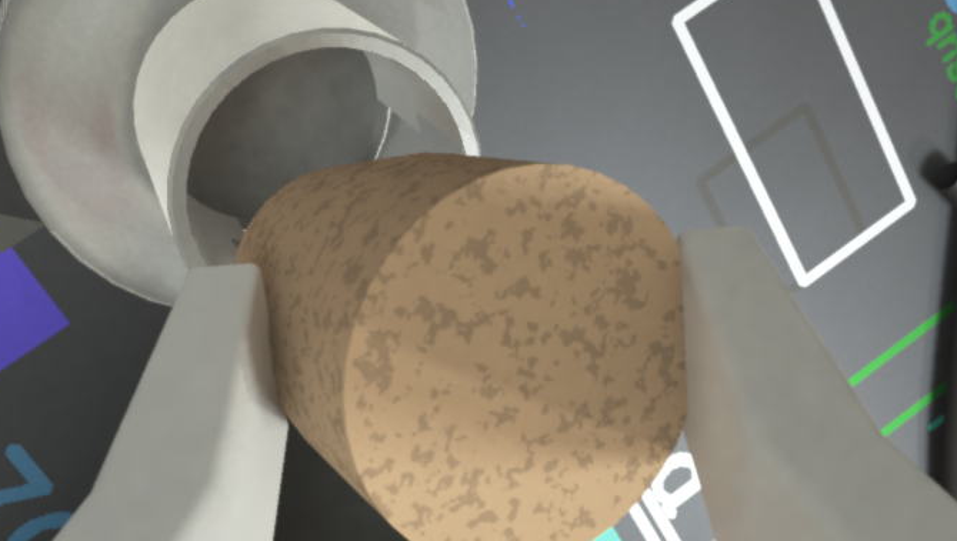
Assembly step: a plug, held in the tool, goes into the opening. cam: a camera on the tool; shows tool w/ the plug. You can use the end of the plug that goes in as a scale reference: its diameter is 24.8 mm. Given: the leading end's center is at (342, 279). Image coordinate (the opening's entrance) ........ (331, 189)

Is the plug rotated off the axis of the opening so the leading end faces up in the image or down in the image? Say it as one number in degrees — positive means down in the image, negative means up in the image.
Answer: 8
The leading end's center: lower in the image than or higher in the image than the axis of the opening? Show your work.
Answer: Leading end at (342, 279), opening at (331, 189)
Gap along the axis ≈ 7.0 mm
Pushed straight in, it lands at (323, 253)
Its miss has a component of 62.3 px down in the image
Scale that way ≈ 10.57 px/mm
Offset = 62.3 / 10.57 = 5.9 mm
So: Lower
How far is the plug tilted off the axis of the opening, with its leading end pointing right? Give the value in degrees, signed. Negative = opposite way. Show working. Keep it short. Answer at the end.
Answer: Leading end at (342, 279)
30 mm back along its center line: (523, 365)
If it were straight, that would be at (454, 442)
The difference has a component of 73.3 px right
At about 14.83 px/mm, that's 73.3 / 14.83 = 4.9 mm
Its back end leans asin(4.9 / 30) = 9° that way, so its leading end points left
So: -9
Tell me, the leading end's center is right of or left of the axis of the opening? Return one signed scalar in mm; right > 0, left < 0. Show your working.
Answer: Leading end at (342, 279), opening at (331, 189)
Gap along the axis ≈ 7.0 mm
Pushed straight in, it lands at (323, 253)
Its miss has a component of 9.3 px left
Scale that way ≈ 10.94 px/mm
Offset = 9.3 / 10.94 = 0.9 mm
So: -0.9
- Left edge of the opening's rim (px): (186, 202)
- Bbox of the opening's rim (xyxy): [187, 48, 466, 323]
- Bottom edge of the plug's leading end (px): (350, 389)
